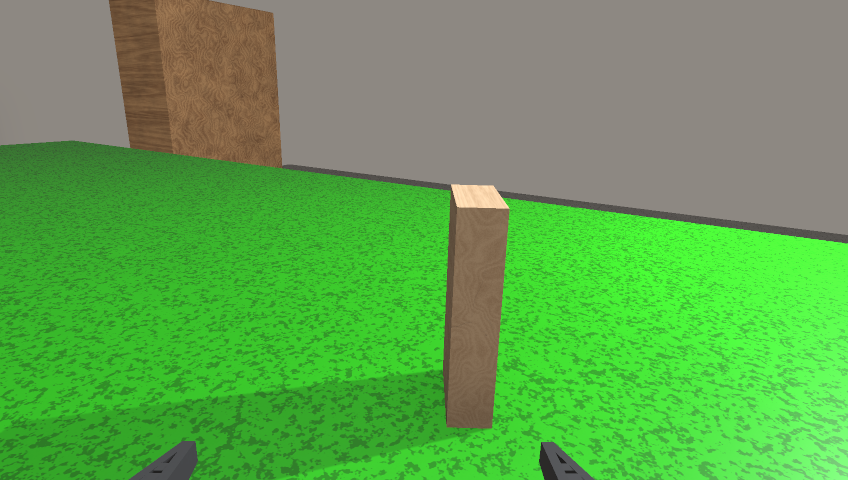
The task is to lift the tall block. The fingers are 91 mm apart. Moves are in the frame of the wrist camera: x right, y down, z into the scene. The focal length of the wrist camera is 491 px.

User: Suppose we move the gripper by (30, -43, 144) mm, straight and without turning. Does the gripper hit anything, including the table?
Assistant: Yes

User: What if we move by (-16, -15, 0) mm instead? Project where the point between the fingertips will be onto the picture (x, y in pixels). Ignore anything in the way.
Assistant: (309, 396)

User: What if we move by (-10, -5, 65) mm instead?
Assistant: (362, 367)

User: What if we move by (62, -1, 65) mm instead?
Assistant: (543, 378)
